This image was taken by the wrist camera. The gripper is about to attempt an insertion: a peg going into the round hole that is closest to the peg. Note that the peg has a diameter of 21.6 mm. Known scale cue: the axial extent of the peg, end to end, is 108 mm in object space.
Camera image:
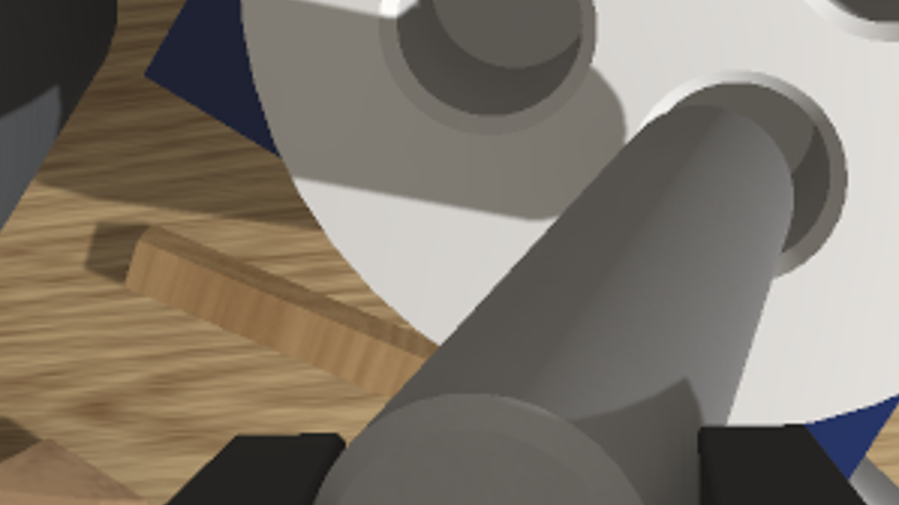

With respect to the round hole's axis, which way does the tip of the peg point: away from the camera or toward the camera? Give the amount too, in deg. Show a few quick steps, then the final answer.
Tip at x=704, y=192
50 mm back along its center line: x=638, y=307
If it were straight, that would be at x=708, y=351
The difference has a component of 45.3 px toward the camera
At about 10.65 px/mm, that's 45.3 / 10.65 = 4.3 mm
Its back end leans asin(4.3 / 50) = 5° that way, so its tip points away from the camera
Answer: Away, 5°
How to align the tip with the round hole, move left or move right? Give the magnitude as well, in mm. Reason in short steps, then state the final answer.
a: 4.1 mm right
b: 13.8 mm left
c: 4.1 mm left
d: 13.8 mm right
Tip at x=704, y=192, round hole at x=737, y=178
Gap along the axis ≈ 12.5 mm
Pushed straight in, it lands at x=704, y=163
Its miss has a component of 32.1 px left
Scale that way ≈ 7.85 px/mm
Offset = 32.1 / 7.85 = 4.1 mm
Answer: a
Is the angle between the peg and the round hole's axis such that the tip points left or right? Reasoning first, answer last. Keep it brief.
Tip at x=704, y=192
50 mm back along its center line: x=638, y=307
If it were straight, that would be at x=708, y=351
The difference has a component of 67.8 px left
At about 10.99 px/mm, that's 67.8 / 10.99 = 6.2 mm
Its back end leans asin(6.2 / 50) = 7° that way, so its tip points right
Answer: Right
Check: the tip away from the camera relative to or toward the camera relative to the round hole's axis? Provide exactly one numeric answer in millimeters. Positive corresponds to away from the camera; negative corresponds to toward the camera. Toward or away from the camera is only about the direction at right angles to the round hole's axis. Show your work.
Tip at x=704, y=192, round hole at x=737, y=178
Gap along the axis ≈ 12.5 mm
Pushed straight in, it lands at x=704, y=163
Its miss has a component of 15.7 px toward the camera
Scale that way ≈ 7.67 px/mm
Offset = 15.7 / 7.67 = 2.0 mm
Answer: -2.0
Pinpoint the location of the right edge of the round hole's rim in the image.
x=831, y=173
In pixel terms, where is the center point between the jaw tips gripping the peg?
x=522, y=480
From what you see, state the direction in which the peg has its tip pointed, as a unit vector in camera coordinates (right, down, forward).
[0.18, -0.02, 0.98]
